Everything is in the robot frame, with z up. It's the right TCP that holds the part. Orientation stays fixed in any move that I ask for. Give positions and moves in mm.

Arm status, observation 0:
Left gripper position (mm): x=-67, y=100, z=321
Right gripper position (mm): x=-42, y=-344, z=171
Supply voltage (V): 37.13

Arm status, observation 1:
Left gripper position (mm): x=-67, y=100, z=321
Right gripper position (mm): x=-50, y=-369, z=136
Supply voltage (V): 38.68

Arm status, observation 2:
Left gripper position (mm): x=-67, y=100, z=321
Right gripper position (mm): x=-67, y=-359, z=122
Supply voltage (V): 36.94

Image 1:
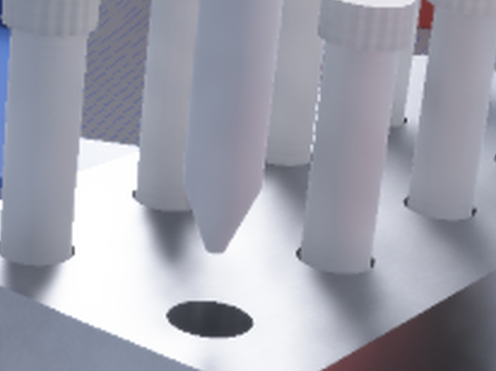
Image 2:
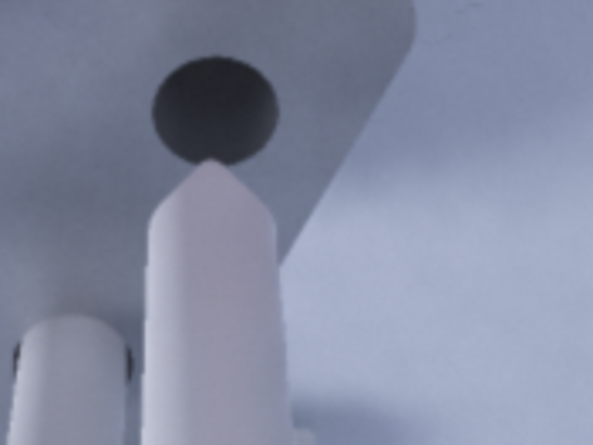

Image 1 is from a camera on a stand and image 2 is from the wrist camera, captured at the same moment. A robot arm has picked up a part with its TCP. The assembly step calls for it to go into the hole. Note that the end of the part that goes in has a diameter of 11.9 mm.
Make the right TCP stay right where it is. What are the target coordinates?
x=-67, y=-359, z=122
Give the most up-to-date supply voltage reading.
36.94 V
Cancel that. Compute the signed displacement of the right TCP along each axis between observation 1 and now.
x=-17, y=10, z=-14
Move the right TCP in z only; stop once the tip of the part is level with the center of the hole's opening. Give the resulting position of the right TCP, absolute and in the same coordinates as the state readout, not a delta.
x=-67, y=-359, z=111
